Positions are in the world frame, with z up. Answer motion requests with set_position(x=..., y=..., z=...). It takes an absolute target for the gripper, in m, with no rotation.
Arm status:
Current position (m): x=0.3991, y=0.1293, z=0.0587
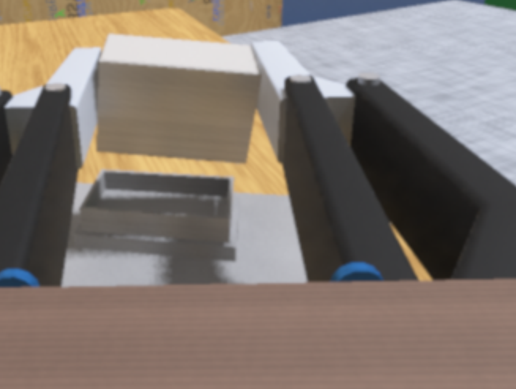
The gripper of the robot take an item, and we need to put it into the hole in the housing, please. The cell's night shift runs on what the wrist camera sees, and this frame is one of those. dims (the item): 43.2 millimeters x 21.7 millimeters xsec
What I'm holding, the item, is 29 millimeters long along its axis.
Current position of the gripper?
x=0.3991, y=0.1293, z=0.0587
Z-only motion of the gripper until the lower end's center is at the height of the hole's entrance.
set_position(x=0.3991, y=0.1293, z=0.0387)
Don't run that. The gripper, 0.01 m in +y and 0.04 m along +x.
set_position(x=0.4391, y=0.1393, z=0.0587)
